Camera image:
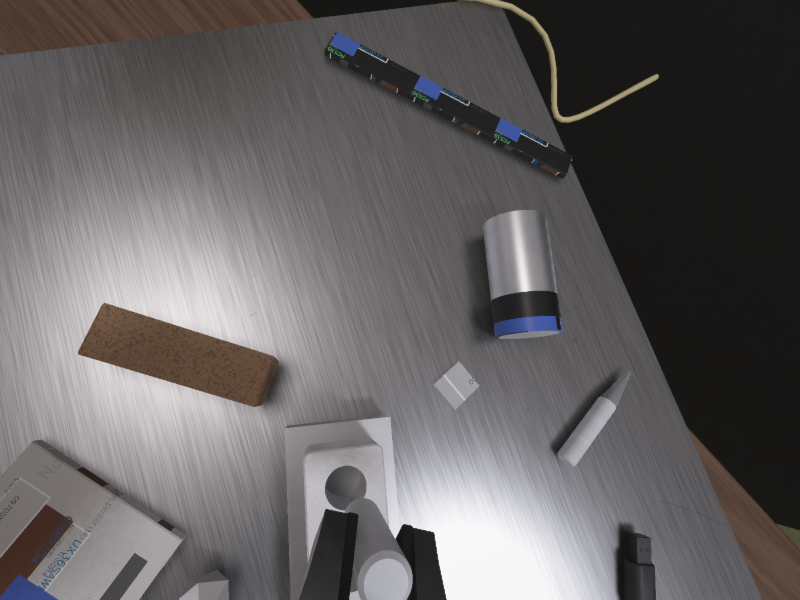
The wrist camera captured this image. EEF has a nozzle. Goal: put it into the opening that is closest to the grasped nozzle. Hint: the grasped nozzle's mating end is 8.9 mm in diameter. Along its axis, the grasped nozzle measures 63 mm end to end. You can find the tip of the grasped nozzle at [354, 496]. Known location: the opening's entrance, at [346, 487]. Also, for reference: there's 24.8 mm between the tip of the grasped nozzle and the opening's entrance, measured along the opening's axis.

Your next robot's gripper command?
It's lined up and straight, so push it straight in.

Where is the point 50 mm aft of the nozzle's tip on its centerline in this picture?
[375, 555]

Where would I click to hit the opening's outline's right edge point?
[366, 486]

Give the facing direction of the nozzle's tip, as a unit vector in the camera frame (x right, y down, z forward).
[-0.19, 0.22, 0.96]

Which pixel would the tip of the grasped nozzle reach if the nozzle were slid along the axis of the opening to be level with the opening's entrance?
[348, 481]

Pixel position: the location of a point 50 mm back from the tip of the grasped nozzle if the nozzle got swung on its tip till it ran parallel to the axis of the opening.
[375, 555]

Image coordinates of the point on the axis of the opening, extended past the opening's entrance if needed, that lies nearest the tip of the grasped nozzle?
[351, 504]
